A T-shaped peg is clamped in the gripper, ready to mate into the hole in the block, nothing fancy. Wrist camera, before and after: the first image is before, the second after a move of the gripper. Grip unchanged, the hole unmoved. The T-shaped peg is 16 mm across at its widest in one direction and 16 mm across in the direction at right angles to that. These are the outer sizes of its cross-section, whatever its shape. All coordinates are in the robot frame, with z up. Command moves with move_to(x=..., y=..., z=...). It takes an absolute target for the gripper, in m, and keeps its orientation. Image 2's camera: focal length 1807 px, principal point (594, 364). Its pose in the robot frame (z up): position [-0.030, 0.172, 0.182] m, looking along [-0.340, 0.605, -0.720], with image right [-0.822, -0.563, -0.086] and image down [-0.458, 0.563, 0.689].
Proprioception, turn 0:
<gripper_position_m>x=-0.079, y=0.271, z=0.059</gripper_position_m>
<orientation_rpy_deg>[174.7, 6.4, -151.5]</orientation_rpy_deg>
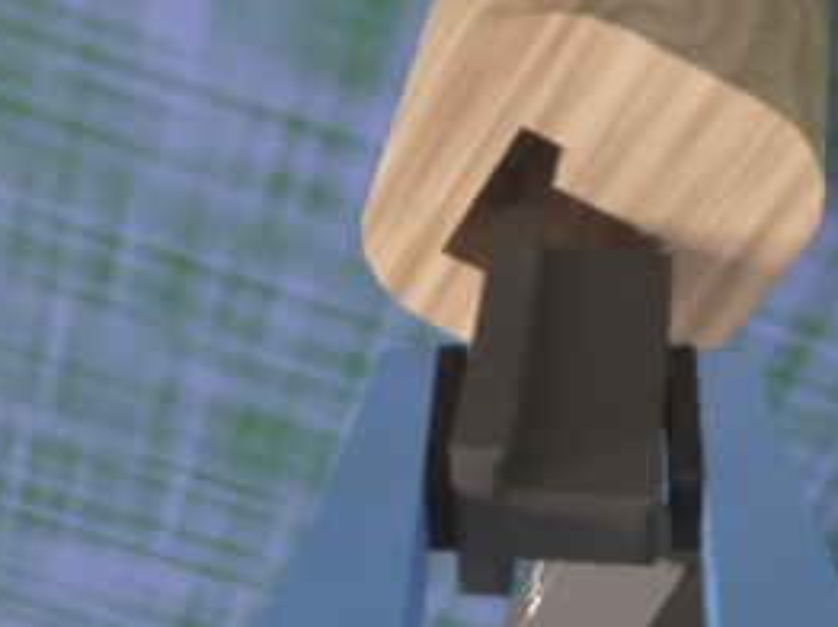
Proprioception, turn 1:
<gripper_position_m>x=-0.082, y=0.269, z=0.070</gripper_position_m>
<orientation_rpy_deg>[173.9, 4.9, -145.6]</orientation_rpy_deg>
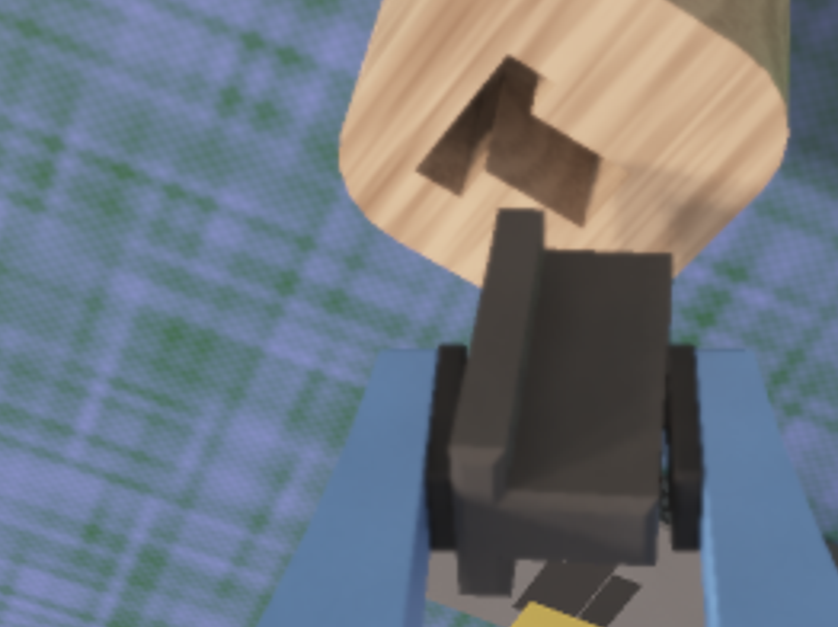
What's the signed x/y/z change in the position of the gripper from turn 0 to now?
x=-0.003, y=-0.002, z=0.011
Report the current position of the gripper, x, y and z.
x=-0.082, y=0.269, z=0.070
